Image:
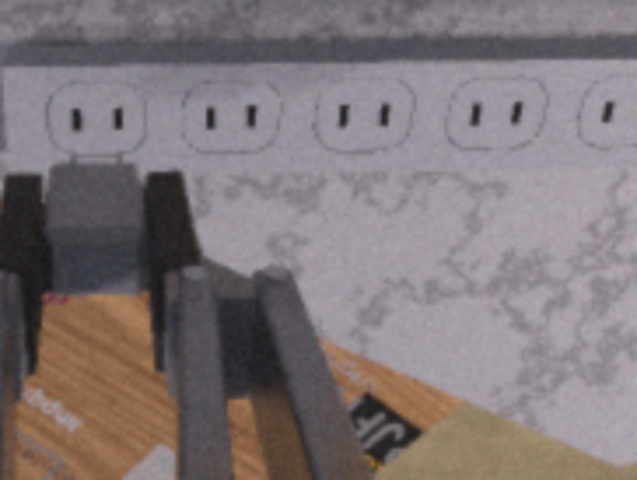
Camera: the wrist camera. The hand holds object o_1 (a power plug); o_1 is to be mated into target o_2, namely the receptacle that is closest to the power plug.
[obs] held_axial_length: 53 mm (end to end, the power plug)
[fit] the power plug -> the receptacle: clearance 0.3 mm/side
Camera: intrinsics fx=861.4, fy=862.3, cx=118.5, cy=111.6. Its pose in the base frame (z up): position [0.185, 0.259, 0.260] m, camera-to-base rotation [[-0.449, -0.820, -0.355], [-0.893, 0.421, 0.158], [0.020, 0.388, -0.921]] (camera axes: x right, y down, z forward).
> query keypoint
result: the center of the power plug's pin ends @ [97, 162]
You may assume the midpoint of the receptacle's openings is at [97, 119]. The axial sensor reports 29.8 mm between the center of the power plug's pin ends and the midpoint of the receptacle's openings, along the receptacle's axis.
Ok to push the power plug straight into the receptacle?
Yes. It's lined up and straight, so push it straight in.
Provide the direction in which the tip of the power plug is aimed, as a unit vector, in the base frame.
[0.00, 0.00, -1.00]
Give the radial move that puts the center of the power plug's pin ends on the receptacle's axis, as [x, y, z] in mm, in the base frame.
[0.2, -0.1, 0.0]
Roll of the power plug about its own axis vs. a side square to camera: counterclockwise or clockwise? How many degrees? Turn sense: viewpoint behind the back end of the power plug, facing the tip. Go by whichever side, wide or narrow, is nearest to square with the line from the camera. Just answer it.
2° counterclockwise
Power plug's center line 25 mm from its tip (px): [96, 206]
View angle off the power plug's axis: 26°
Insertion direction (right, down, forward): [-0.02, -0.39, 0.92]
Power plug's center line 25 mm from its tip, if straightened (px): [96, 206]
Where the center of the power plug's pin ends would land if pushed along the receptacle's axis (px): [97, 119]
